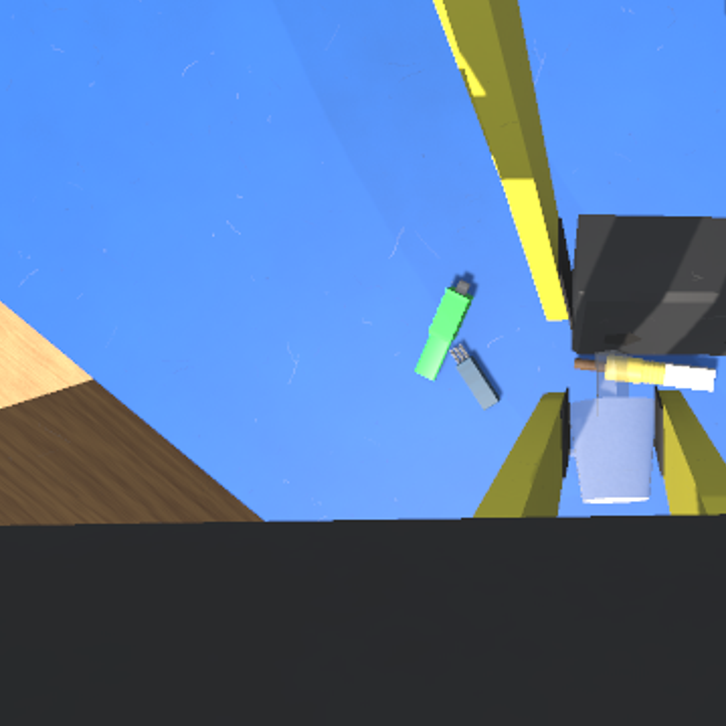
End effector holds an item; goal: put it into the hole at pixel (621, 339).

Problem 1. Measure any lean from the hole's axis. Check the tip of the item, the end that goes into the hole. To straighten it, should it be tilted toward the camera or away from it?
Toward the camera

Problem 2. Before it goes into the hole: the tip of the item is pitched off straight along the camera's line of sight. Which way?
Away from the lens

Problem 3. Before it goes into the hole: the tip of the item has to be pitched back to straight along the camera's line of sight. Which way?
Toward the lens

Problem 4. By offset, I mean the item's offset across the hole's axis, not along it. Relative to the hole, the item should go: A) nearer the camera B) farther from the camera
A

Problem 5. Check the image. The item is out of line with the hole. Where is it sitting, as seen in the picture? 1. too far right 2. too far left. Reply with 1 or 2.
2
